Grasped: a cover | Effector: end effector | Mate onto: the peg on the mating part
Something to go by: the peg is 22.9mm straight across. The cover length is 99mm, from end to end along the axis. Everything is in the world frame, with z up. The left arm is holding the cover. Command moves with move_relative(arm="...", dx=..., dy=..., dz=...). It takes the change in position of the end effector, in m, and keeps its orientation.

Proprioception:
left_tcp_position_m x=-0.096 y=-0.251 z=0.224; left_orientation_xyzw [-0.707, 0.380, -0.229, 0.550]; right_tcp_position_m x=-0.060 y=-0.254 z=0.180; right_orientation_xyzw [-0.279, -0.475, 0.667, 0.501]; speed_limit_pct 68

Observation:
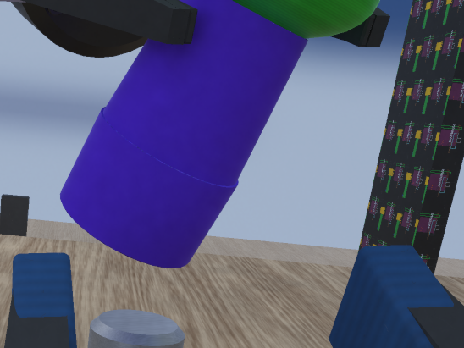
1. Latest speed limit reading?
68%
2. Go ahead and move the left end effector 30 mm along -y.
move_relative(arm="left", dx=0.000, dy=-0.030, dz=0.000)
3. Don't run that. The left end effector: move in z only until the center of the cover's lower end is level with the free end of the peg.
move_relative(arm="left", dx=0.000, dy=0.000, dz=-0.023)
